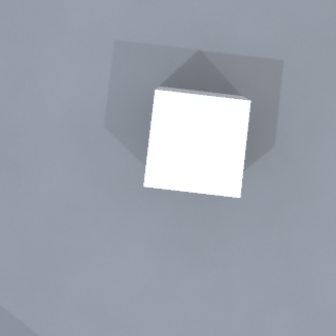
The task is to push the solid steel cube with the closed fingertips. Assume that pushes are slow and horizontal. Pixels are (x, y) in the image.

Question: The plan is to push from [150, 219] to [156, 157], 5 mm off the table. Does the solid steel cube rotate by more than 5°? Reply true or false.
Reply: true
